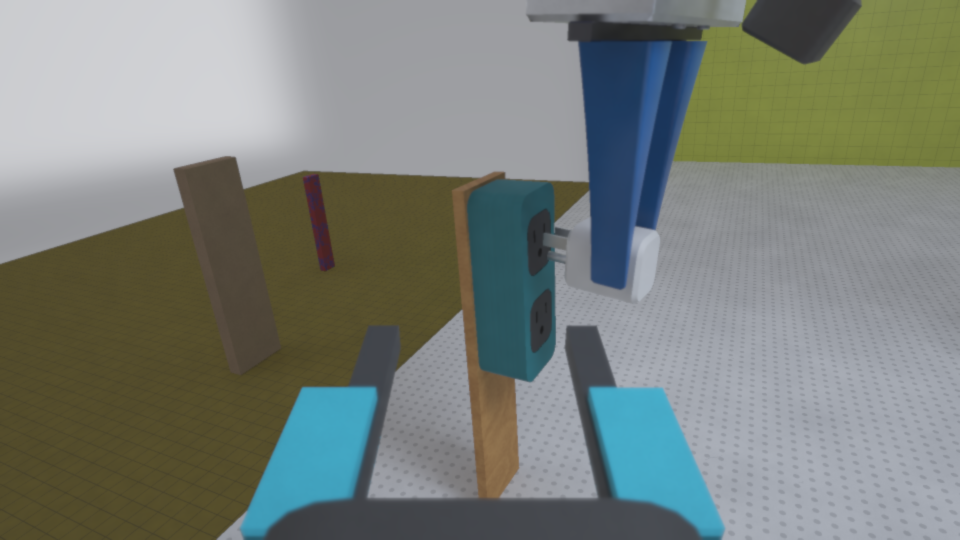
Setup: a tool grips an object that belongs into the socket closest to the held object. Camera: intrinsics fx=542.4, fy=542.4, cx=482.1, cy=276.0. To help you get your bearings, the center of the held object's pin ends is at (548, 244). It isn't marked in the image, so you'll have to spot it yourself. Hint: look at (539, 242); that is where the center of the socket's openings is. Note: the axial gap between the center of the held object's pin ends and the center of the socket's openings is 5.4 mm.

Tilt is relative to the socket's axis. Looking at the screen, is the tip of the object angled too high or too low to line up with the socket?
Too high
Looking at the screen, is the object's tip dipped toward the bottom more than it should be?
No
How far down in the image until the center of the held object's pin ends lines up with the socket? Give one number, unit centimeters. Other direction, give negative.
-0.08
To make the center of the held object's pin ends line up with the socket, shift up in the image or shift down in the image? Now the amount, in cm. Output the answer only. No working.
Up, 0.08 cm
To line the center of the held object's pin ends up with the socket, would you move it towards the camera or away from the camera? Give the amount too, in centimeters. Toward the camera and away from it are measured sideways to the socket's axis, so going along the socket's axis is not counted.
Away, 0.04 cm
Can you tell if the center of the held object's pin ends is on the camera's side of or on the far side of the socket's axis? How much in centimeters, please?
Camera's side, 0.04 cm
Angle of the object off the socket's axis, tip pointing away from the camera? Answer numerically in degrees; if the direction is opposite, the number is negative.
4
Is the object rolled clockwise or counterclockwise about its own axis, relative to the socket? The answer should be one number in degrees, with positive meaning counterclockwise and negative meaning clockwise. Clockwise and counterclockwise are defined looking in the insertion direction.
-1
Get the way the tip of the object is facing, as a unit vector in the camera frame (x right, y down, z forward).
[-0.82, -0.24, 0.52]
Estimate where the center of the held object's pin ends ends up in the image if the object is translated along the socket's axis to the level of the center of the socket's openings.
(539, 243)
